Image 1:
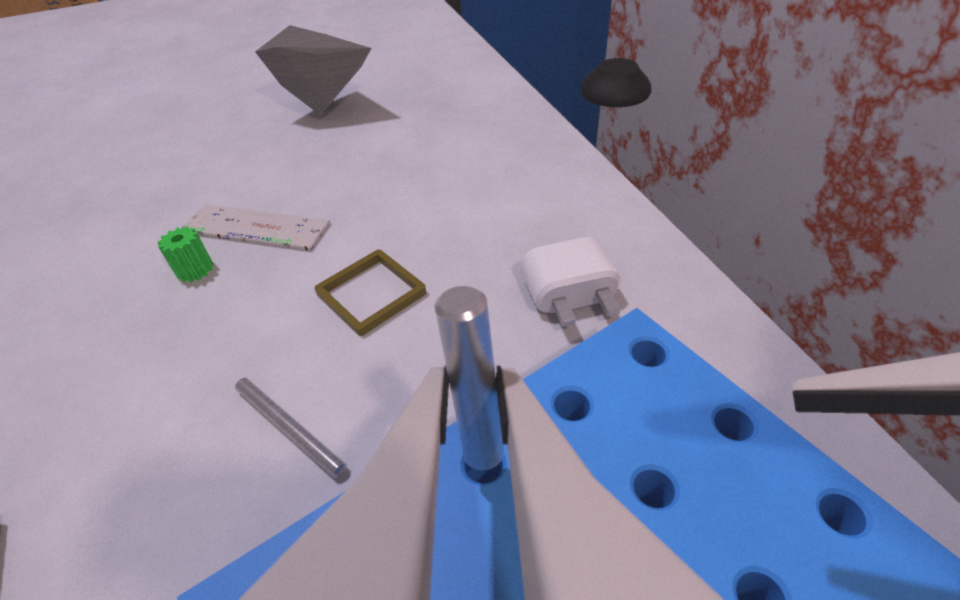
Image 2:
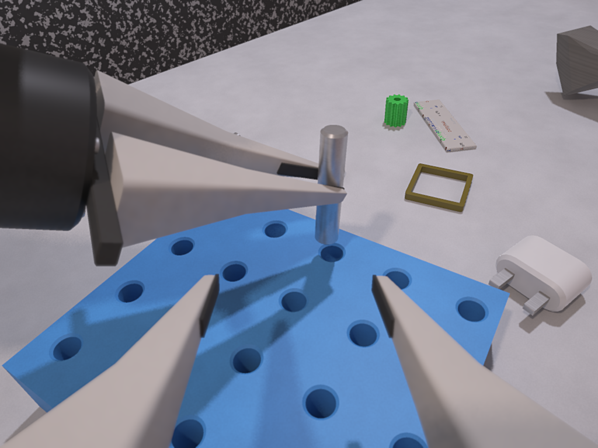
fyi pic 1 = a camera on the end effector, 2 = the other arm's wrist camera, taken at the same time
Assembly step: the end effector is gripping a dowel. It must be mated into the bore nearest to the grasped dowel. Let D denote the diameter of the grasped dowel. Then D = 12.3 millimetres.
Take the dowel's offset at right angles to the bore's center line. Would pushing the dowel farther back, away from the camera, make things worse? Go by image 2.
No
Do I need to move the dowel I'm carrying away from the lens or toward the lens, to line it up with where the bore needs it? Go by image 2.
I need to move it away from the lens.
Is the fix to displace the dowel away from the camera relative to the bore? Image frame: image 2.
Yes
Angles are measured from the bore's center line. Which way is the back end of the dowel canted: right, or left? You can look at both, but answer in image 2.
It's canted right.
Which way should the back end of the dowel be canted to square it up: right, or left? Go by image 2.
It should be canted left.
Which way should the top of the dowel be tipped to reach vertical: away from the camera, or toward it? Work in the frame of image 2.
toward
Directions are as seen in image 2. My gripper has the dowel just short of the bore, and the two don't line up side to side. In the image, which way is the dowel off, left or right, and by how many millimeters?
Left, 2.9 mm
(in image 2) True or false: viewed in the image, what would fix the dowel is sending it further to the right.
True
